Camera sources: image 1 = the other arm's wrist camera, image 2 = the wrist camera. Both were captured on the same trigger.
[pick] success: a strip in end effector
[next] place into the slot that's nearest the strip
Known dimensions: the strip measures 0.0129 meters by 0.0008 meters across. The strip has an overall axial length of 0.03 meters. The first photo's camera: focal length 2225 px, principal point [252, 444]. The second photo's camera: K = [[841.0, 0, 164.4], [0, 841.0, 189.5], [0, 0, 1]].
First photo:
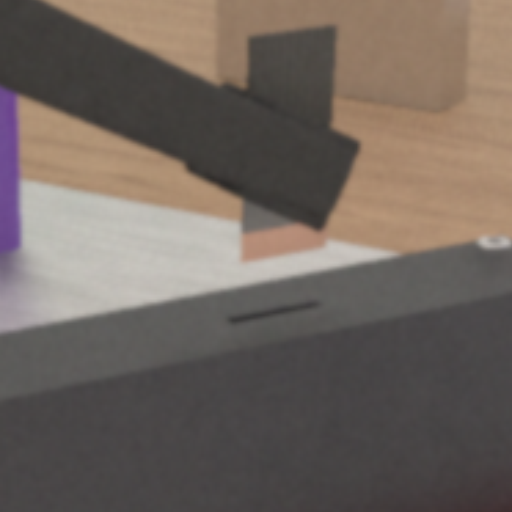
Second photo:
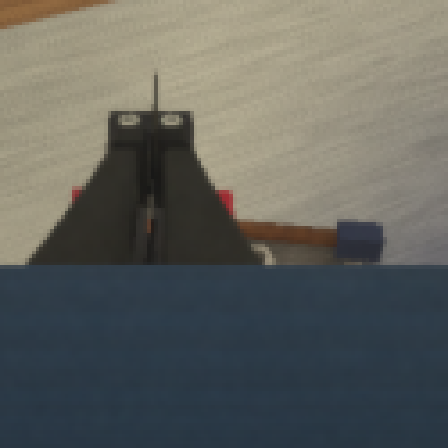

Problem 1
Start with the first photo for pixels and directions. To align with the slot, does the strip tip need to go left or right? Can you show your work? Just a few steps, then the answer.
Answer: Lower end at [283, 254], slot at [274, 311]
Gap along the axis ≈ 7.5 mm
Pushed straight in, it lands at [282, 308]
Its miss has a component of 8.2 px right
Scale that way ≈ 7.57 px/mm
Offset = 8.2 / 7.57 = 1.1 mm
Final answer: left

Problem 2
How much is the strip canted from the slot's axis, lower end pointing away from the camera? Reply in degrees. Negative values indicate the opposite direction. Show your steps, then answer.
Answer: Lower end at [283, 254]
20 mm back along its center line: [290, 107]
If it were straight, that would be at [285, 104]
The difference has a component of 2.0 px closer to the camera
At about 2.02 px/mm, that's 2.0 / 2.02 = 1.0 mm
Its top leans asin(1.0 / 20) = 3° that way, so its lower end points farther from the camera
Final answer: 3
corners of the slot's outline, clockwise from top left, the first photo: [227, 318], [314, 301], [321, 304], [233, 322]
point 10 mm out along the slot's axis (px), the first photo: [275, 239]
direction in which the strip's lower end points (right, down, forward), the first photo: [-0.03, 0.90, 0.44]
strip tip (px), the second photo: [148, 210]
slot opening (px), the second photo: [151, 242]
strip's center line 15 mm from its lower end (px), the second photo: [152, 154]
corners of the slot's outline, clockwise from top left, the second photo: [148, 219], [155, 219], [155, 266], [147, 266]
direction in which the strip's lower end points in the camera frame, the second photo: [-0.06, 0.74, 0.67]
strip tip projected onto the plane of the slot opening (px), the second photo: [149, 236]

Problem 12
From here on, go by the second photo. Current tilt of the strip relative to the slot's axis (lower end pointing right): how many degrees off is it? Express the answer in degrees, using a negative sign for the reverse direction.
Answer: -3
